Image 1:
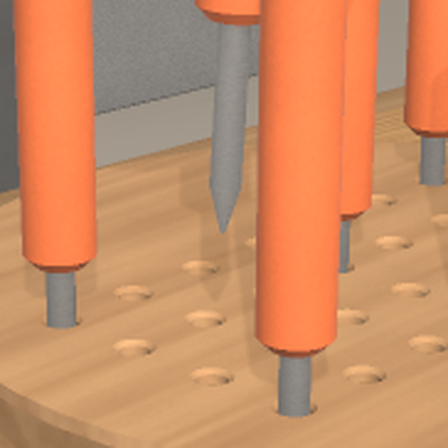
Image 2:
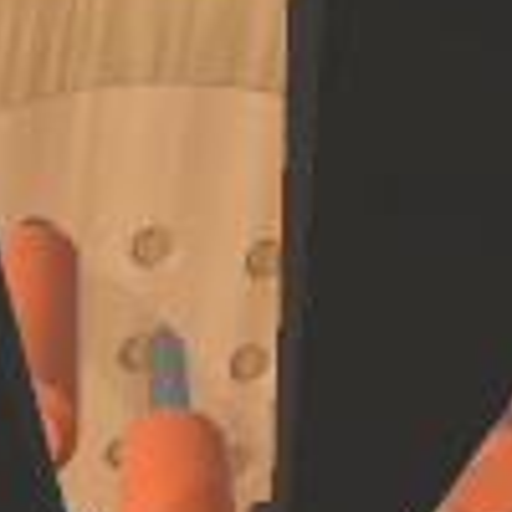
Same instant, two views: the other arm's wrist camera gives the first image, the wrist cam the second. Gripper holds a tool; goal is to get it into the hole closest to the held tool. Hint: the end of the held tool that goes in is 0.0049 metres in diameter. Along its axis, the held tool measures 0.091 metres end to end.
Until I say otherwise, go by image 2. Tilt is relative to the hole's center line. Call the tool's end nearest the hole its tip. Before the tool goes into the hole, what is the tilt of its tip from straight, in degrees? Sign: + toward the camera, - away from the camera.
+3°
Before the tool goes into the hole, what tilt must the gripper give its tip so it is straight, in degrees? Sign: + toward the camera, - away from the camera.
-3°
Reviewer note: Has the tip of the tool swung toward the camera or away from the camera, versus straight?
The tip has swung 3° toward the camera.
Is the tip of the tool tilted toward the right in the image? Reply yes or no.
yes
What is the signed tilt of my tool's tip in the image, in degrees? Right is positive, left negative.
2°
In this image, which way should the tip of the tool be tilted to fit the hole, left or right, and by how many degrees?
Left, 2 degrees
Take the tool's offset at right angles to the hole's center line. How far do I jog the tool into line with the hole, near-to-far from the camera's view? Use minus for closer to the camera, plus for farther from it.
-3.0 mm
